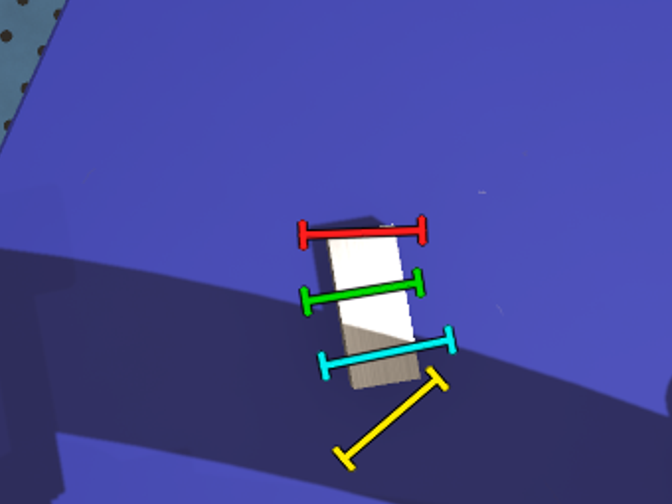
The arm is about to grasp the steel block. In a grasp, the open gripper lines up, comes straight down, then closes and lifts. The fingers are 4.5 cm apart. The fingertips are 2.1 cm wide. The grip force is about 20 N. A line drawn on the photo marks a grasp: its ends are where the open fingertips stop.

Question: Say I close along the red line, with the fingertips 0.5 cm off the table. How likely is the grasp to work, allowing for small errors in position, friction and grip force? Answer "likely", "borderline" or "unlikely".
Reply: likely
